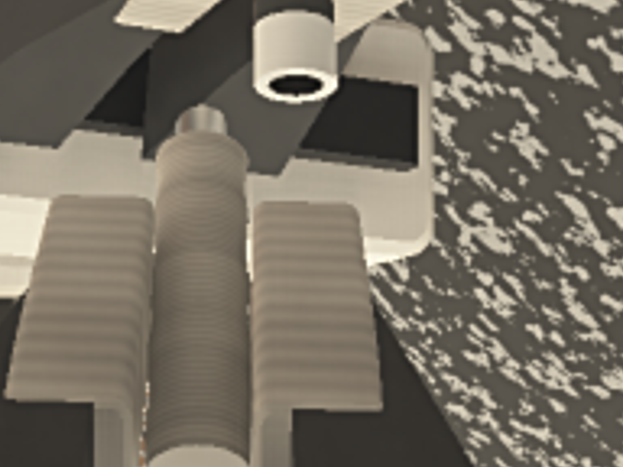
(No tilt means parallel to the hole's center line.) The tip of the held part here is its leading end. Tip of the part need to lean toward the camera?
Yes

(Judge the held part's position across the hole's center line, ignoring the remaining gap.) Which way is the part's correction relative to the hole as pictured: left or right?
Right

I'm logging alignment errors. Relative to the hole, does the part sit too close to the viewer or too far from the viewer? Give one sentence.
It sits too far from the viewer.
